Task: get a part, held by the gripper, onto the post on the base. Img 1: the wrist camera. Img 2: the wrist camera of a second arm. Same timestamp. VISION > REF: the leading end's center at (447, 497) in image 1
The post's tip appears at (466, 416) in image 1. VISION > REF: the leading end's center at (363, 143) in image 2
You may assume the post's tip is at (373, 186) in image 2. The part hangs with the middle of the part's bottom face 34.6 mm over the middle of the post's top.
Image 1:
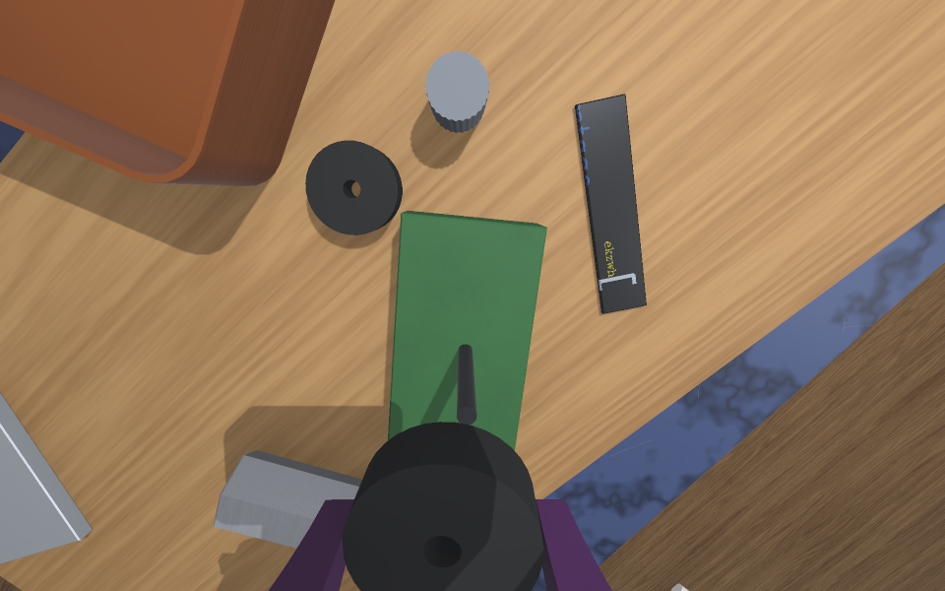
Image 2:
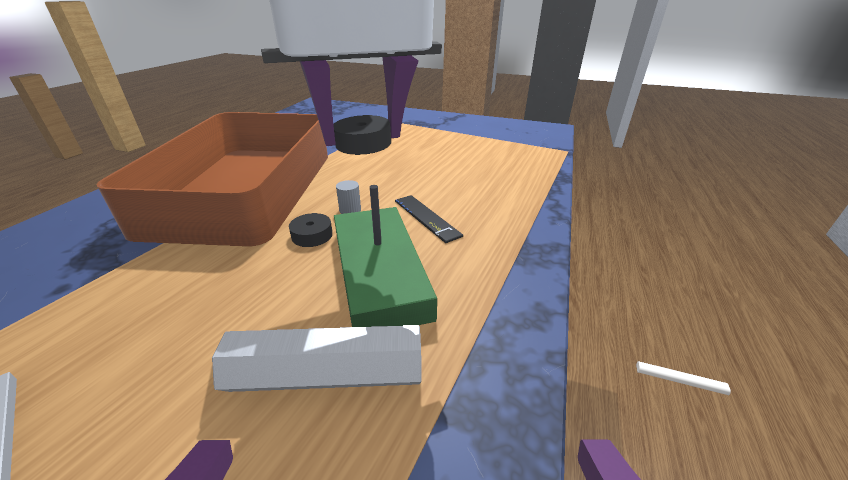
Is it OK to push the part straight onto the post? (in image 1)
Not yet. Swing the part's tail end 2° to the right, pivoting on its leading end. Move the part 4.8 mm to the right. Then slide it straight on.
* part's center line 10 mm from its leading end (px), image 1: (443, 533)
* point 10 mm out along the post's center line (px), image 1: (467, 434)
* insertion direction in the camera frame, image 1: [-0.01, -0.24, 0.97]
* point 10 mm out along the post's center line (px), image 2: (372, 174)
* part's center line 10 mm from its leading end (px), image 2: (361, 130)
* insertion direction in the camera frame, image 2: [-0.01, 0.82, 0.57]
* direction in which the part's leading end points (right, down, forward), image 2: [0.03, 0.81, 0.58]
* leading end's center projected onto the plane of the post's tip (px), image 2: (367, 187)
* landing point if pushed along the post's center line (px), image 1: (451, 415)

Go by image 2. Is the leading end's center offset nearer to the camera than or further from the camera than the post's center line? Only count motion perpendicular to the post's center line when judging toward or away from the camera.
nearer

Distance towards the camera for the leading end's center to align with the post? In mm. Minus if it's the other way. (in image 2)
-0.9
